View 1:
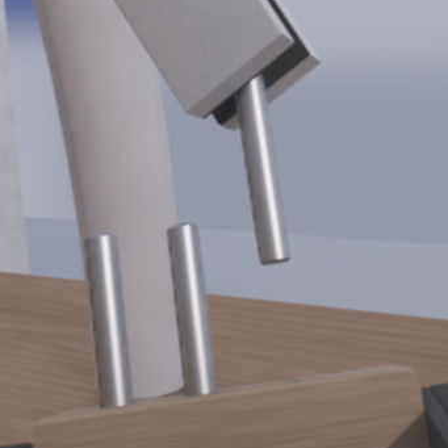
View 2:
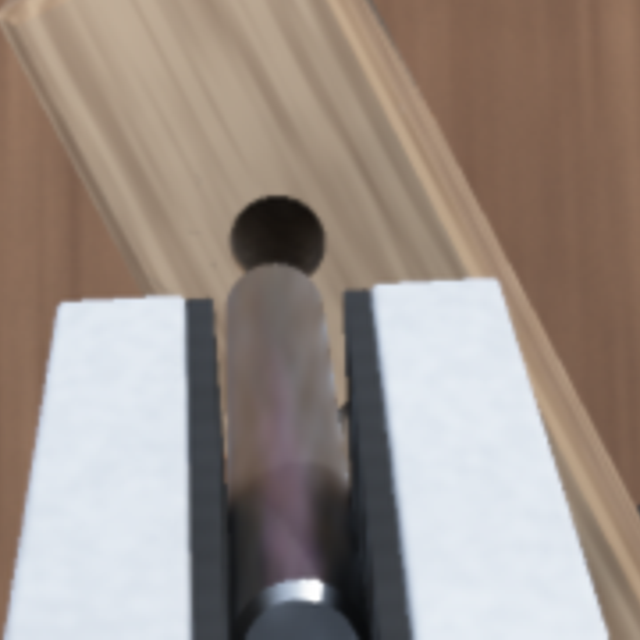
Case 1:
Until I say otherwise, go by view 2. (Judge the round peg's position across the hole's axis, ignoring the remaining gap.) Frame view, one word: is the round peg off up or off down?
up
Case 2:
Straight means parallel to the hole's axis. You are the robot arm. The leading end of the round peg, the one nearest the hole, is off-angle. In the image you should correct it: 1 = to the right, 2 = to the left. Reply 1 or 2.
1
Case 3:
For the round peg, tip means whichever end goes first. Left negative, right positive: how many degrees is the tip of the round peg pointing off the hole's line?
-2.5°
